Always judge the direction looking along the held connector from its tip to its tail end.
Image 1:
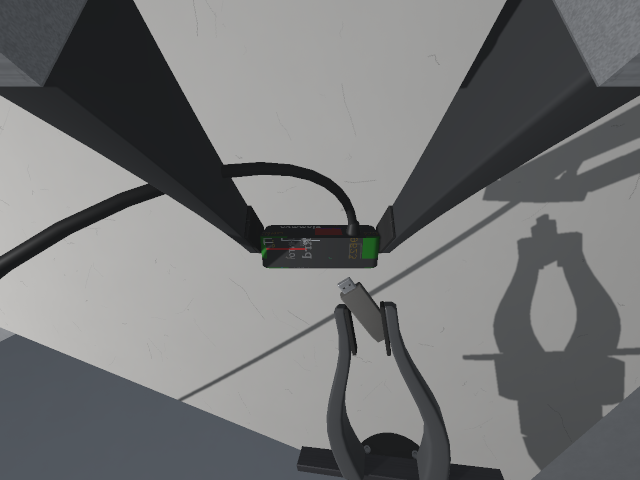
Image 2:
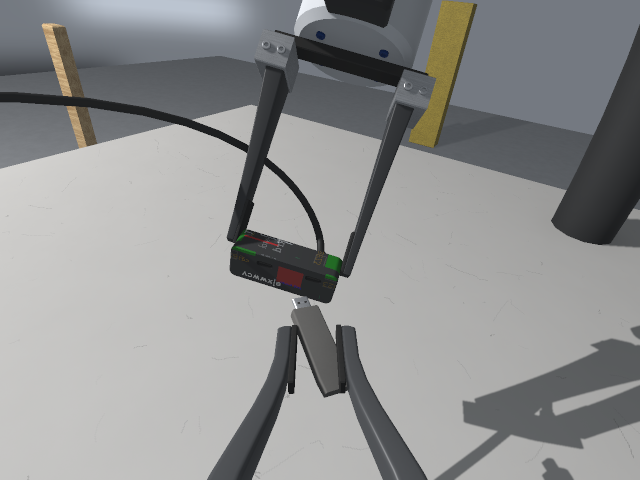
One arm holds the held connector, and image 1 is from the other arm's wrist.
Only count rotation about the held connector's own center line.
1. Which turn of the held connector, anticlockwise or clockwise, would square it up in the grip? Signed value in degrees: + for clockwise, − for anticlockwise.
+14
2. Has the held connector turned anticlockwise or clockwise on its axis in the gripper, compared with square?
anticlockwise
